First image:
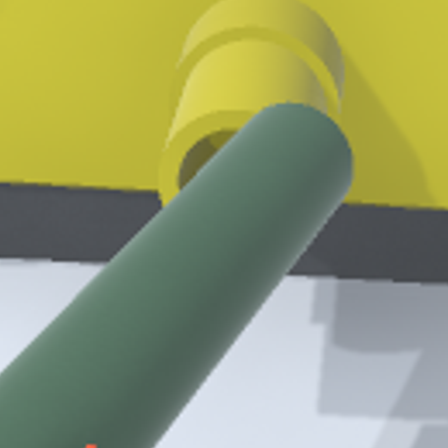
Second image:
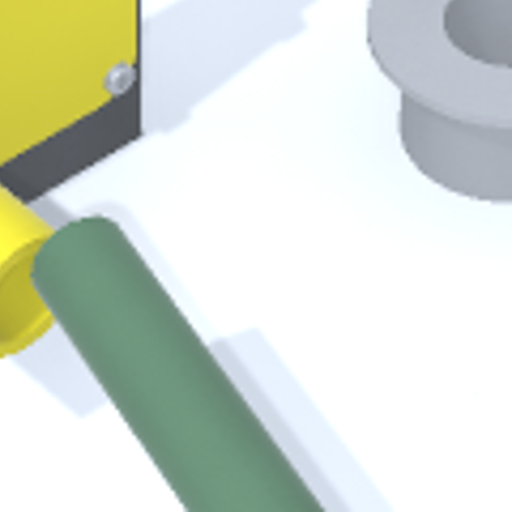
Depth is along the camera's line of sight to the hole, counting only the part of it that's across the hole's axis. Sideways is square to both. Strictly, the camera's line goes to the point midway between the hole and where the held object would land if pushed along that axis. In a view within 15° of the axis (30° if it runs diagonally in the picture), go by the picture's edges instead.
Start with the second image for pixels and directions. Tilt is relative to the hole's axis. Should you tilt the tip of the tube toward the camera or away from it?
toward

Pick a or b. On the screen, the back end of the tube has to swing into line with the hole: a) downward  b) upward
b

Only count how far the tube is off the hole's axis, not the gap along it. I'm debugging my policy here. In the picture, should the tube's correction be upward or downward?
Downward
